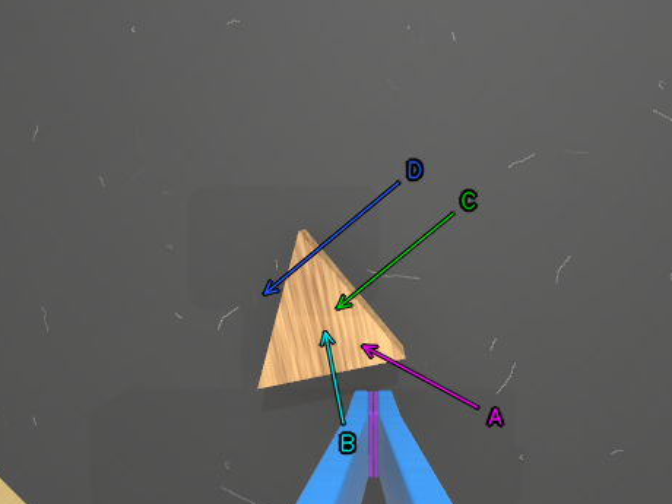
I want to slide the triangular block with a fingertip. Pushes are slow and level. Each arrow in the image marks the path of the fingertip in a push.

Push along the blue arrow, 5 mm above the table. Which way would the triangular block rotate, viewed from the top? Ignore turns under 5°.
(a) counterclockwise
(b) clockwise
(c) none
a
